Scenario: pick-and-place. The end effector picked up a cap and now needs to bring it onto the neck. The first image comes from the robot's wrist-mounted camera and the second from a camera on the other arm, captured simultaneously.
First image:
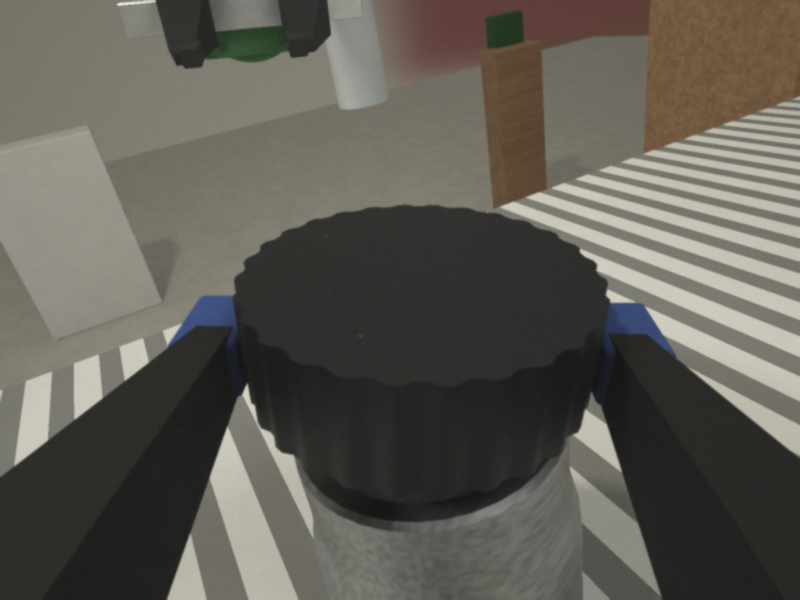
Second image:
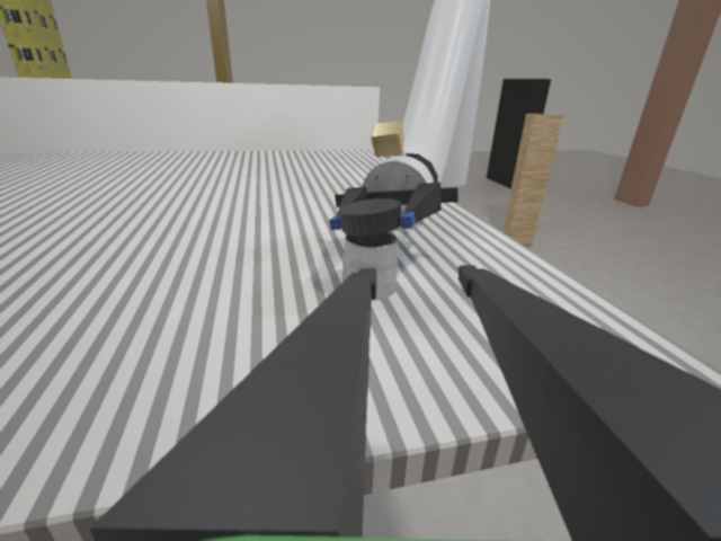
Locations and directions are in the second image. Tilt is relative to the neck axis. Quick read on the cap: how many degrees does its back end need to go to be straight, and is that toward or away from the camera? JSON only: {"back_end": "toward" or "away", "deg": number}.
{"back_end": "toward", "deg": 3}

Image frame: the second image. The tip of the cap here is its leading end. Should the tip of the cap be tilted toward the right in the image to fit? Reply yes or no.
no

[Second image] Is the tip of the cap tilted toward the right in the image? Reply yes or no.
yes
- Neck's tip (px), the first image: [426, 412]
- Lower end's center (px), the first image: [417, 366]
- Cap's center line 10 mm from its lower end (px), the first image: [418, 314]
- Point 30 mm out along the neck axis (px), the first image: [398, 258]
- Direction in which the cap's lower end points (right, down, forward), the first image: [0.00, 0.86, 0.51]
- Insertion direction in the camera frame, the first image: [0.16, 0.86, 0.48]
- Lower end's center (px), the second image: [371, 226]
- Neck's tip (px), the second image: [371, 237]
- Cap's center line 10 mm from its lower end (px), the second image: [370, 215]
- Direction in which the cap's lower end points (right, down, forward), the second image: [0.12, 0.92, 0.38]
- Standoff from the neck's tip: 10.2 mm
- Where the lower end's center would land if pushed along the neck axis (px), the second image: [371, 236]
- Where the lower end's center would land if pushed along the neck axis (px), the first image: [426, 413]
